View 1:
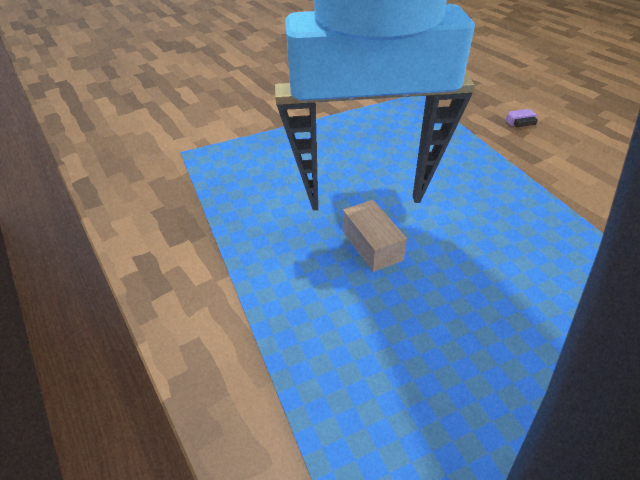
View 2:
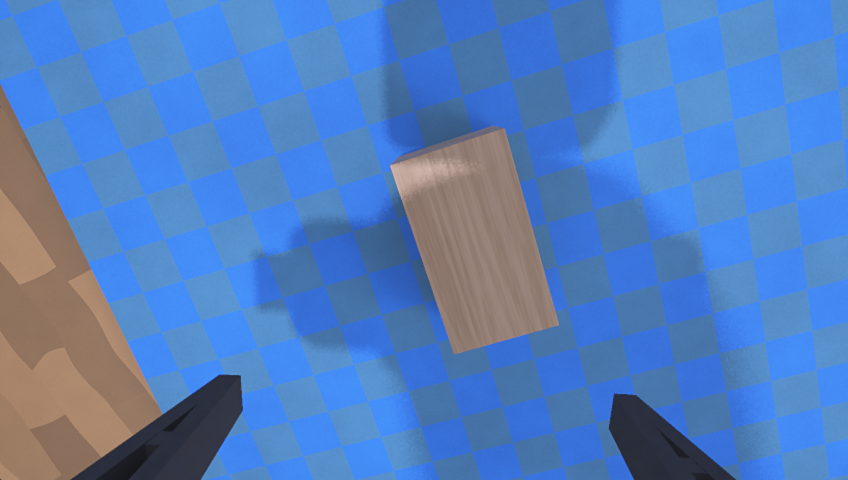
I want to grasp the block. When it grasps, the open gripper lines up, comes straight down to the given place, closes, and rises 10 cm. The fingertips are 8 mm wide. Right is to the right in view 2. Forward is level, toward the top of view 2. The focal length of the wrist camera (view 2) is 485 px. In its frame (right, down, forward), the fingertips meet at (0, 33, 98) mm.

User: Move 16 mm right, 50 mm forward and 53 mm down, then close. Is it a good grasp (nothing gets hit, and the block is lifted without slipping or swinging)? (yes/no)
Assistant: no

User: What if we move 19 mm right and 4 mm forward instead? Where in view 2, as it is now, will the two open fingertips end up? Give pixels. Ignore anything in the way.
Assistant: (335, 375) and (712, 394)

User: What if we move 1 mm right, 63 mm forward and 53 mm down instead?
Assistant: (300, 84) and (571, 94)
